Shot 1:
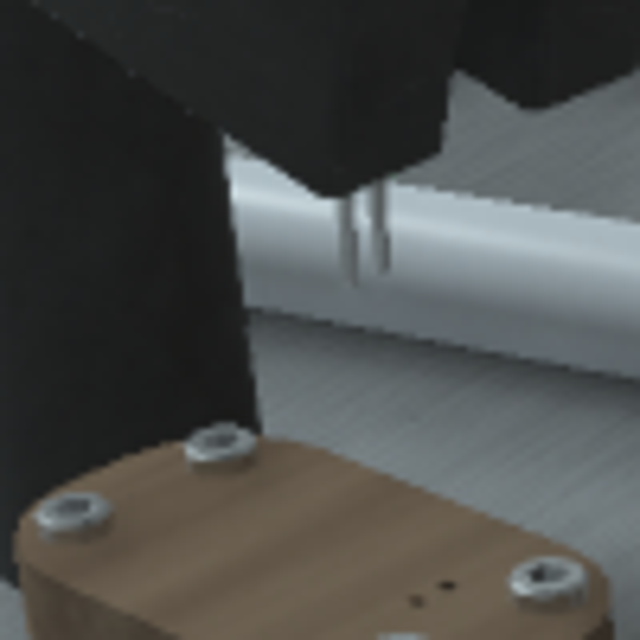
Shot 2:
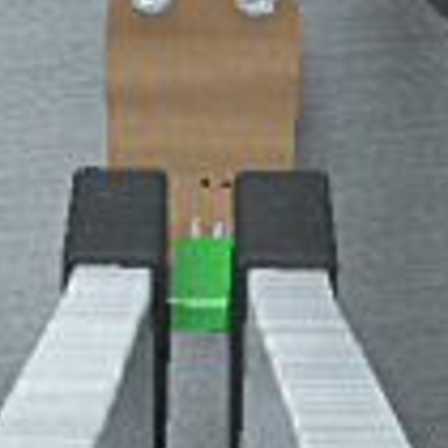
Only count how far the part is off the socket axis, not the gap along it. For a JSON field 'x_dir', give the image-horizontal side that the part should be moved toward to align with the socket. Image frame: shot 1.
right
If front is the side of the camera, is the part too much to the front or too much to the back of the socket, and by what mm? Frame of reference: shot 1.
Too much to the back, 1 mm.
